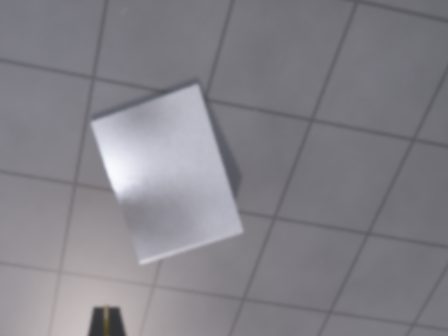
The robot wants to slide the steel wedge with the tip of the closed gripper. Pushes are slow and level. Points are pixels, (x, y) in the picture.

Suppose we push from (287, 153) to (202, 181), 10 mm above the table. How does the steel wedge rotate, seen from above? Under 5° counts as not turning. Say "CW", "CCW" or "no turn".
no turn
